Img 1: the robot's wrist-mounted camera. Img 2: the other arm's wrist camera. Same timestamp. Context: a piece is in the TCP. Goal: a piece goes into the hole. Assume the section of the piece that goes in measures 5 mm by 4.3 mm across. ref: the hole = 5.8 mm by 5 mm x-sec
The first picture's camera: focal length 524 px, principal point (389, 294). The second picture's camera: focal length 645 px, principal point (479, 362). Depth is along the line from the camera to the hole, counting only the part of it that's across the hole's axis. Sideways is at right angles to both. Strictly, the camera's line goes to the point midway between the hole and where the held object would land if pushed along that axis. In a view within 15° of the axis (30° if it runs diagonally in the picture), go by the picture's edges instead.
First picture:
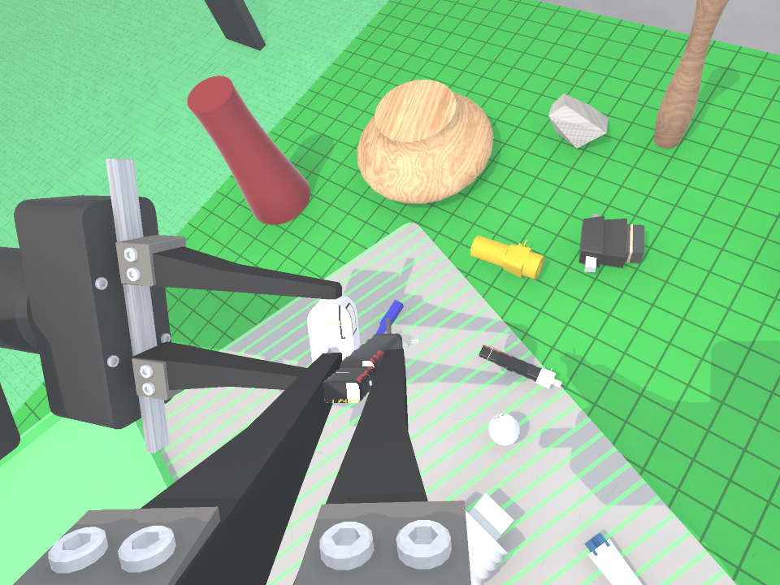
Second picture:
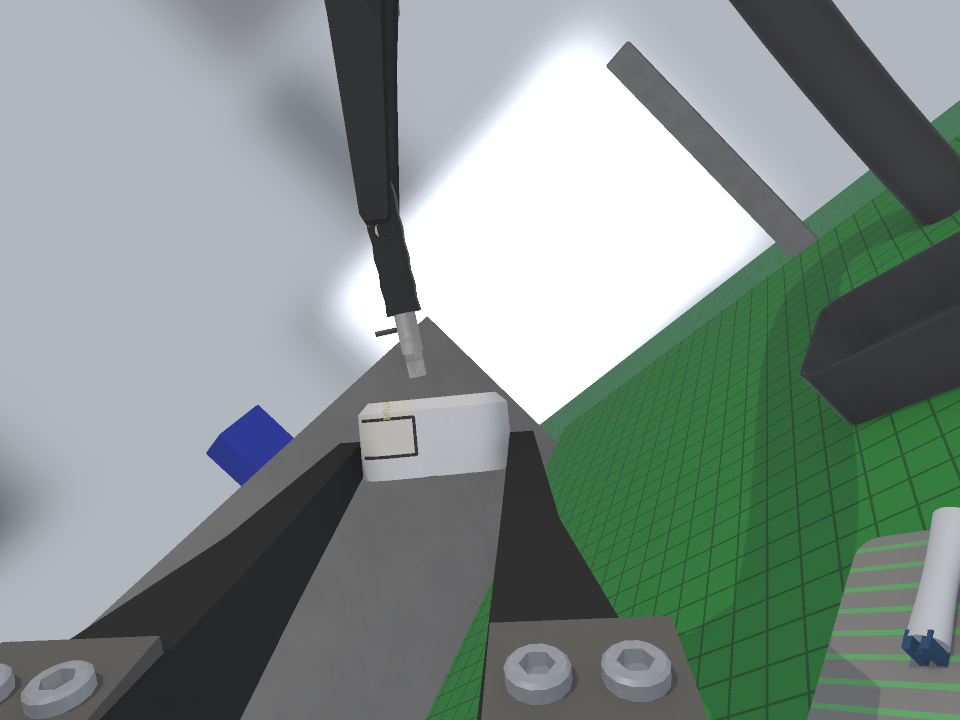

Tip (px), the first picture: (398, 336)
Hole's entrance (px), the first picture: (333, 353)
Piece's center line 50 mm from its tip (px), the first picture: (356, 377)
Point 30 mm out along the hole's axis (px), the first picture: (315, 387)
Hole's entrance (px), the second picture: (441, 396)
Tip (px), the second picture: (418, 376)
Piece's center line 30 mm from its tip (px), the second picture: (392, 260)
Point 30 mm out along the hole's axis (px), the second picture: (429, 261)
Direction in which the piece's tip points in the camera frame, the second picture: [0.21, 0.97, 0.08]
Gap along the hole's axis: 5.8 mm
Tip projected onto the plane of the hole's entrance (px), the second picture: (420, 398)
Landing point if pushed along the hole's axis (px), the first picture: (399, 331)

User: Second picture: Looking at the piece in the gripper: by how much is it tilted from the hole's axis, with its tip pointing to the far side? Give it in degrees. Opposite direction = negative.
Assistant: 7

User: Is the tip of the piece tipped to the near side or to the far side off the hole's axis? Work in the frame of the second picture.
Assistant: Far side

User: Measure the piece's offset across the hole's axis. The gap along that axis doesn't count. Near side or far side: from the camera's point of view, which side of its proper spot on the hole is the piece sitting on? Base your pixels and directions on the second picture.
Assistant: Far side

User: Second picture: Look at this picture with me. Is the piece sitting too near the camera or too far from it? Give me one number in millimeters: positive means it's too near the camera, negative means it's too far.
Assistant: -24.7 mm

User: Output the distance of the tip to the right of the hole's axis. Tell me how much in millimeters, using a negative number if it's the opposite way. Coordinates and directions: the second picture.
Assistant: -5.0

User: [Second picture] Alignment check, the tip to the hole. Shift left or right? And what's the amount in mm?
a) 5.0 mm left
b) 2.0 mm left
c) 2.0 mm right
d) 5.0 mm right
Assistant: d

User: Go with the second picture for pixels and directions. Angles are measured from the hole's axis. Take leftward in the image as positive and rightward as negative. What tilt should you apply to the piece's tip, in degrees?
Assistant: 7°

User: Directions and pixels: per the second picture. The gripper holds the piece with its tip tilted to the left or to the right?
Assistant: The tip is tilted to the right.
